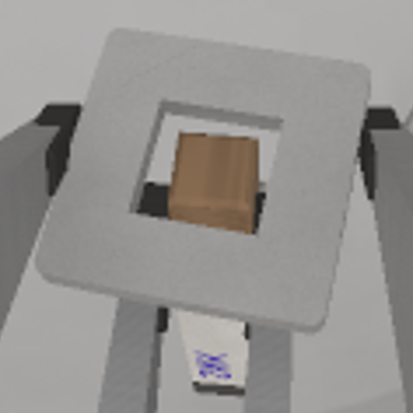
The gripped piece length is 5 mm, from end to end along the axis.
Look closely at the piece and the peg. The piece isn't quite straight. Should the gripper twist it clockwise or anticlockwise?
anticlockwise
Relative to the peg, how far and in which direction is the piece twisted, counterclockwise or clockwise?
It's twisted 7° clockwise.
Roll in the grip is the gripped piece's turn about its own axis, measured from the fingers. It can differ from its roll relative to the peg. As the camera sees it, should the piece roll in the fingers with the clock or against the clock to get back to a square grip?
against the clock
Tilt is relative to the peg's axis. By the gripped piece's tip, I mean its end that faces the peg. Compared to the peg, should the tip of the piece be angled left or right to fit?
Left.
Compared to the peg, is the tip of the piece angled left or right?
Right.
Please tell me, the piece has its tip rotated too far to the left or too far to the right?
Too far to the right.
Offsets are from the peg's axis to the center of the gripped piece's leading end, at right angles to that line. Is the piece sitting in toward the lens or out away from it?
in
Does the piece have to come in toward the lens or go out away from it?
out
